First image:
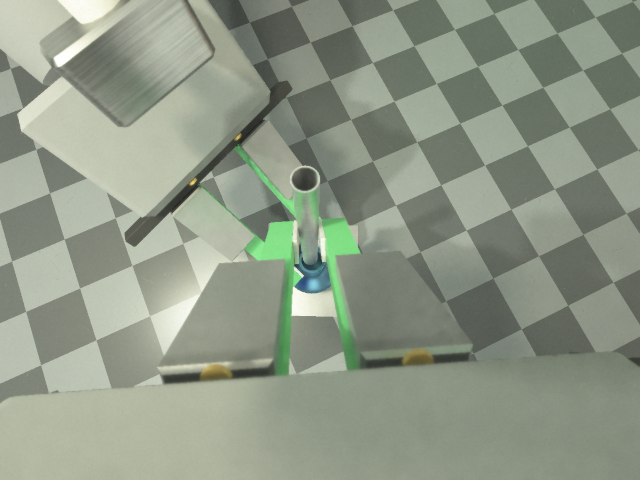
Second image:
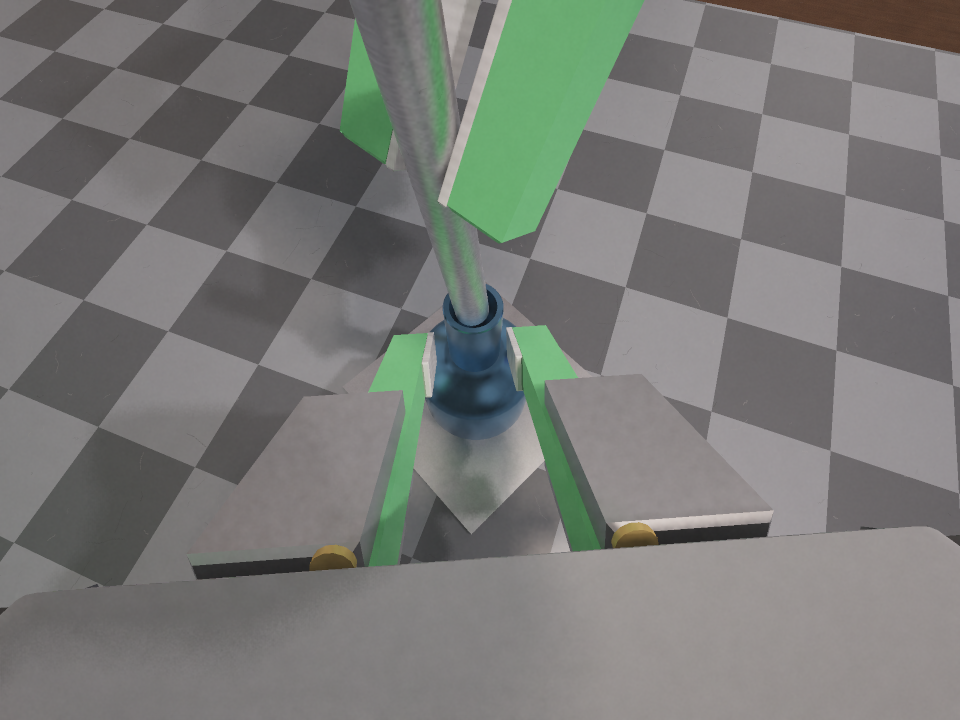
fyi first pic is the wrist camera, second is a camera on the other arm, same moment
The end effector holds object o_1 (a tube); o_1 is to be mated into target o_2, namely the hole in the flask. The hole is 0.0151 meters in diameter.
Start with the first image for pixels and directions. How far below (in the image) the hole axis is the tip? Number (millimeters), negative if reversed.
-2
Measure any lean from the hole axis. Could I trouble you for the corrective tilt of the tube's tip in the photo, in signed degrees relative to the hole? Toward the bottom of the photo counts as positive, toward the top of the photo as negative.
-7°
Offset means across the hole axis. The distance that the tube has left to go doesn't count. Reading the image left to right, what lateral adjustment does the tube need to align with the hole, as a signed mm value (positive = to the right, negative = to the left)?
+1 mm
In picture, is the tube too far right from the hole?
No
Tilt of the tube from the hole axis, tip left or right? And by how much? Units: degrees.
Right, 1°
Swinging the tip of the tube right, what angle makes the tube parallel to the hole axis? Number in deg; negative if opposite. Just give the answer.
-1
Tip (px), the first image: (310, 257)
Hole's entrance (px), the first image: (311, 260)
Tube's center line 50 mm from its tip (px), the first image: (308, 236)
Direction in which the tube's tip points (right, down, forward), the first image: [0.00, 0.30, 0.96]
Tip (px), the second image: (472, 309)
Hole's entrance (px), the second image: (473, 306)
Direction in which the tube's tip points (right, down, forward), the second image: [0.08, 0.31, 0.95]
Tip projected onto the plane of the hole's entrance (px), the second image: (472, 312)
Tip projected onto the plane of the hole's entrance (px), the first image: (310, 258)
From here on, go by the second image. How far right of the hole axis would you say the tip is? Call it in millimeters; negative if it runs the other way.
0
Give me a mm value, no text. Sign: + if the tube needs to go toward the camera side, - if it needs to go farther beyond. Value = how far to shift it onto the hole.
-2
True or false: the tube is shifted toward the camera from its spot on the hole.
True
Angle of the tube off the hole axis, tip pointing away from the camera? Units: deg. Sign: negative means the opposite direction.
5
